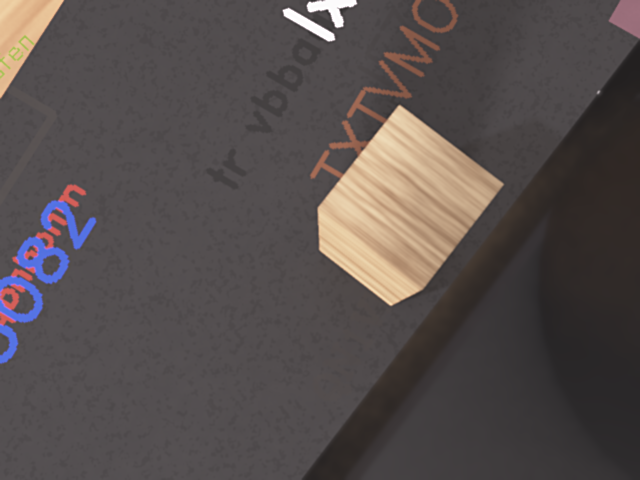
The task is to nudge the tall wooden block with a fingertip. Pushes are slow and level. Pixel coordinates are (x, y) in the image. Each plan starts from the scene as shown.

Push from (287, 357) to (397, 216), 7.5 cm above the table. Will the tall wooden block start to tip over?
Yes

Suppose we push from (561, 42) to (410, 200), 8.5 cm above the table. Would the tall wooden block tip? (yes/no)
yes
